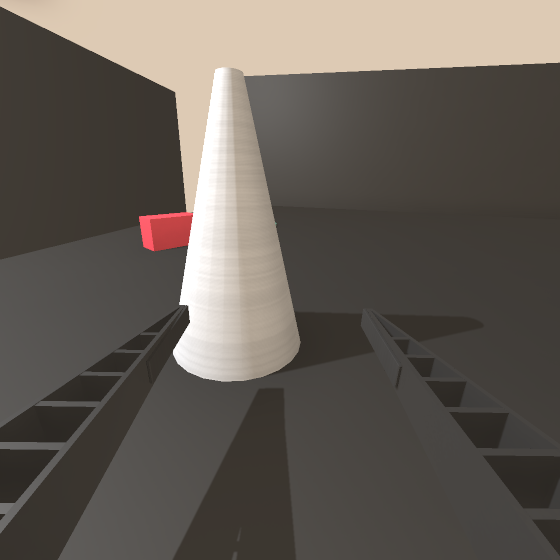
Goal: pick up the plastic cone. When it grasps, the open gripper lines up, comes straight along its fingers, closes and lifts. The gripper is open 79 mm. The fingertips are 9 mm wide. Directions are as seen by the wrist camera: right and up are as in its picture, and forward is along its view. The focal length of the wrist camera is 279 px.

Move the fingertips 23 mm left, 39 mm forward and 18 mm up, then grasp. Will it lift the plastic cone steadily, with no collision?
Yes

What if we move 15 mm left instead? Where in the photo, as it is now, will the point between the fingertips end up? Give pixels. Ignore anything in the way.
(242, 315)

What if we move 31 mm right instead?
(343, 315)

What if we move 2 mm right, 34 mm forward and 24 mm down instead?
(280, 349)
